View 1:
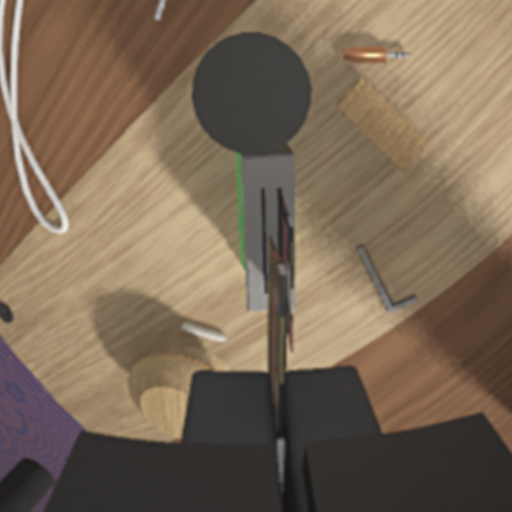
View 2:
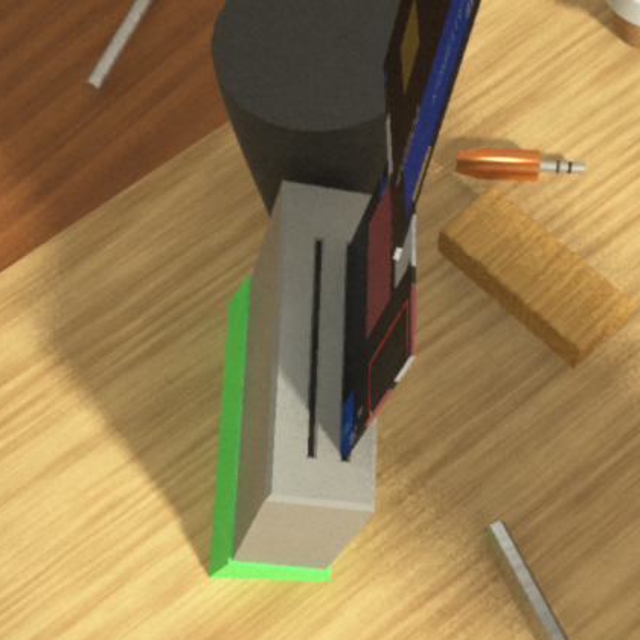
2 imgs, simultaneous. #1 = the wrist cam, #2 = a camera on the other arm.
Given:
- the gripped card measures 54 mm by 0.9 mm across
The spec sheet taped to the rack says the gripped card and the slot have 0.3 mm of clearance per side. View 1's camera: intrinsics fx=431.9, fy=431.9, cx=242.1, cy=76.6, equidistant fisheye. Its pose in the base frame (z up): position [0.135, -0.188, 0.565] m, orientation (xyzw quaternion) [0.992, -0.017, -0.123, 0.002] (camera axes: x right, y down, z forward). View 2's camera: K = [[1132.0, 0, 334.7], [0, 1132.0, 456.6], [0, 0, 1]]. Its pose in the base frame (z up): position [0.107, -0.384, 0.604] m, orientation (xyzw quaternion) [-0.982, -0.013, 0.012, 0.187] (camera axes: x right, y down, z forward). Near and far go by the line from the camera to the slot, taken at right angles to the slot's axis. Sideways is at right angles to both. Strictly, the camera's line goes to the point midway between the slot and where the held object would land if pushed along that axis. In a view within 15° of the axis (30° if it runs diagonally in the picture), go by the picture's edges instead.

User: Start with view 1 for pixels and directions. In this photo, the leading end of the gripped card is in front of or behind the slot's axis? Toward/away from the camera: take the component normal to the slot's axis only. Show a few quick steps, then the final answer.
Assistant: View 1: tip at (268, 316), slot at (264, 243)
View 2: tip at (390, 155), slot at (315, 343)
Let g be the gap along the axis, d the offset away from view 1's camera, and s the offset to the right in view 1
s ≈ -1.7 mm
In view 1 it looks 24.3 mm out along the axis: 0.38 g + 0.93 d + 0.01 s = 24.3
In view 2 it looks 34.3 mm out along the axis: 0.49 g - 0.79 d + 0.37 s = 34.3
Solving: g = 68.4 mm, d = -1.8 mm
Answer: In front
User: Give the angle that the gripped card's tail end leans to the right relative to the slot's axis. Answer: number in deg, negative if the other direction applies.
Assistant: 0
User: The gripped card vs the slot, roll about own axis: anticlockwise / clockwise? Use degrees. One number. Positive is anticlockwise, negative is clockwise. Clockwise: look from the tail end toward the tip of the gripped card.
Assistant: -2
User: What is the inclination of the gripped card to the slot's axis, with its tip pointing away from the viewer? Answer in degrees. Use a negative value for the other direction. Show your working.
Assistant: If it were straight, the gripped card would be seen about 32° from end-on
It's seen about 14° from end-on
Its tail end leans 32 - 14 = 18° toward the viewer, so its tip points away from the viewer
Answer: 18
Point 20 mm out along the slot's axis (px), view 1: (266, 261)
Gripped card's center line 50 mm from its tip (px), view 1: (273, 369)
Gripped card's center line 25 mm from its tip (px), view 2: (428, 21)
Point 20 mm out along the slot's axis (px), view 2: (335, 301)
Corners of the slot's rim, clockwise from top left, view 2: (316, 242), (322, 243), (314, 452), (308, 451)
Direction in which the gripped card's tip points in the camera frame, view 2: [-0.20, 0.62, 0.76]
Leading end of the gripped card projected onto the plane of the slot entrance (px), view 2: (307, 335)
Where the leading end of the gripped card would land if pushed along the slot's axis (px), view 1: (260, 240)
